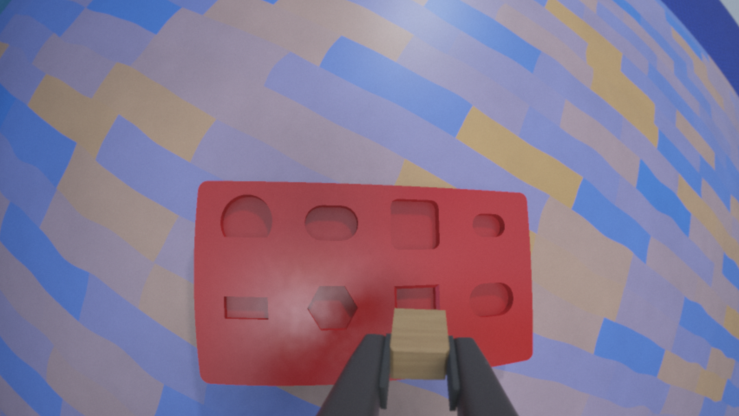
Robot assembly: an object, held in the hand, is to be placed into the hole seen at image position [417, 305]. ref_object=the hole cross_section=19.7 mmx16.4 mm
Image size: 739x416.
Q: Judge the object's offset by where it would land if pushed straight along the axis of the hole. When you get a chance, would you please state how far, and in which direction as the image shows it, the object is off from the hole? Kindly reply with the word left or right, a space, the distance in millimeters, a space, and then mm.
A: left 15.7 mm

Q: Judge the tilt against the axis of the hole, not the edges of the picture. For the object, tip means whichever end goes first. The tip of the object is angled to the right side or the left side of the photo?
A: It is angled to the right side.

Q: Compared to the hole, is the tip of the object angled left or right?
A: Right.

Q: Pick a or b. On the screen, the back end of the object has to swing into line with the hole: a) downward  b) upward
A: b

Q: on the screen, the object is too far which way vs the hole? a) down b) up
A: a

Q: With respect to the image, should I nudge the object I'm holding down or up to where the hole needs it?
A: up

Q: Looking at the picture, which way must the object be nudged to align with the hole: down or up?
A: Up
